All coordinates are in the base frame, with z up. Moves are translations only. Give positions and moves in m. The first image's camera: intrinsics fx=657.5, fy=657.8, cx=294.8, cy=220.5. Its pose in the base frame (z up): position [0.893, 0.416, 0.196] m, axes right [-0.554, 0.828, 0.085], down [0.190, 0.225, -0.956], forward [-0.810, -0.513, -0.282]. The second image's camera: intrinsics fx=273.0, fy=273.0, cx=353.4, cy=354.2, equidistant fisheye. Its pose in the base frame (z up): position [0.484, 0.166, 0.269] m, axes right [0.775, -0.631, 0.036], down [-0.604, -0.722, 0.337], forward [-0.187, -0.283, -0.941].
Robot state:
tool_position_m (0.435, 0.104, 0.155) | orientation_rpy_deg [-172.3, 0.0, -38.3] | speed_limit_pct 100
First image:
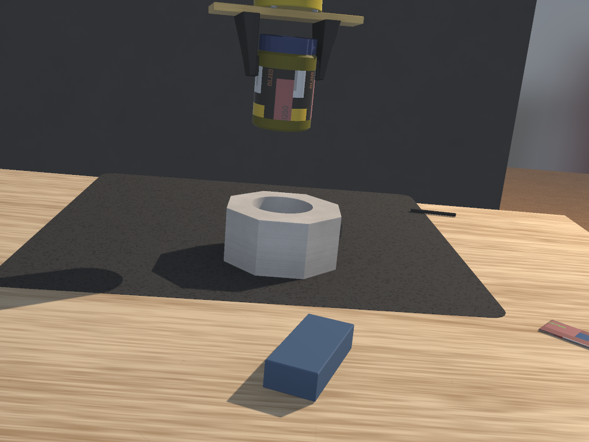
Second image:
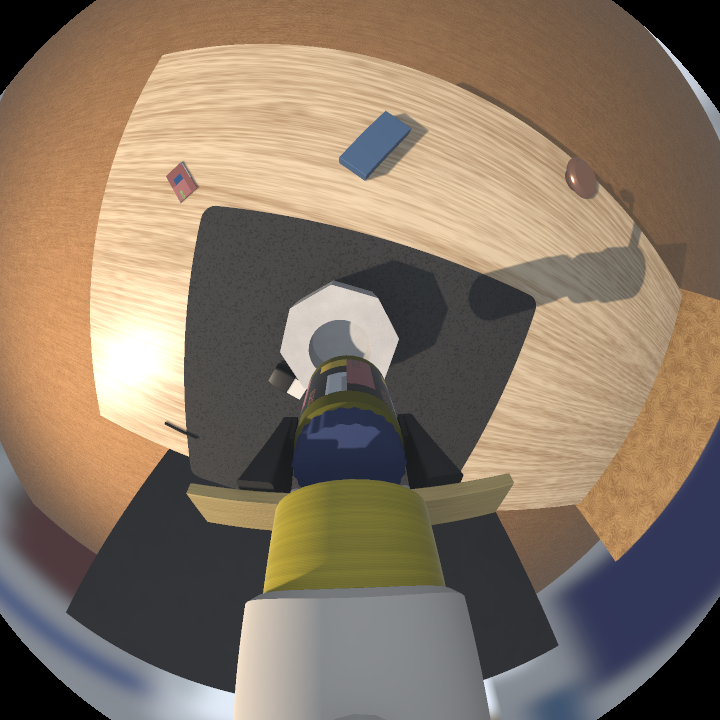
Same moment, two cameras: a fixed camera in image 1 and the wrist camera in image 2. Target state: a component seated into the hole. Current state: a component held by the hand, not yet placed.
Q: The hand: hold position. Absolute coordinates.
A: (0.435, 0.104, 0.155)

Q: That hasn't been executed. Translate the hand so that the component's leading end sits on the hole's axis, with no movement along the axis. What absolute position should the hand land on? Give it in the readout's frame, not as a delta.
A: (0.434, 0.111, 0.155)
